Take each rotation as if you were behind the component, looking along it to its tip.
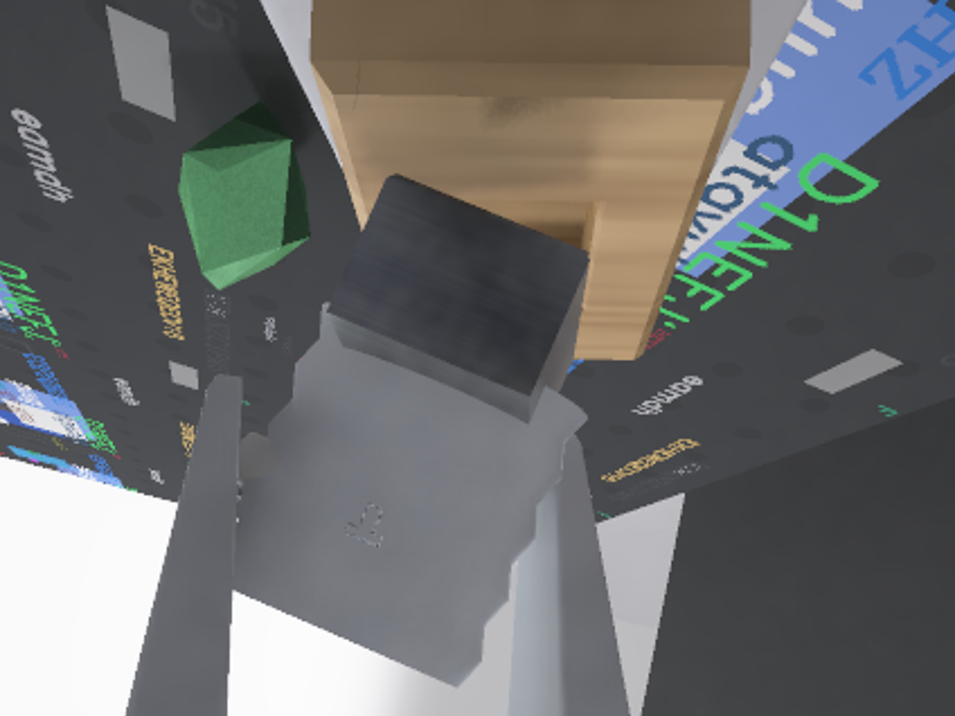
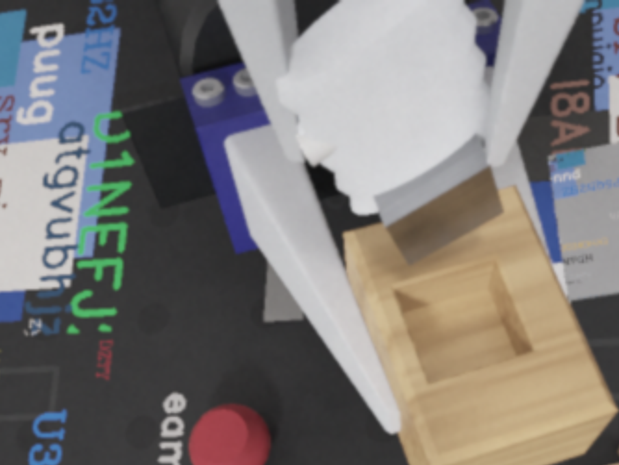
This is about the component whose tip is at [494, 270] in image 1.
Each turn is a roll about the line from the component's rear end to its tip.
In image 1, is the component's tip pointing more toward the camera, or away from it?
Away
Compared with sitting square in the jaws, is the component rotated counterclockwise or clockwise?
Counterclockwise
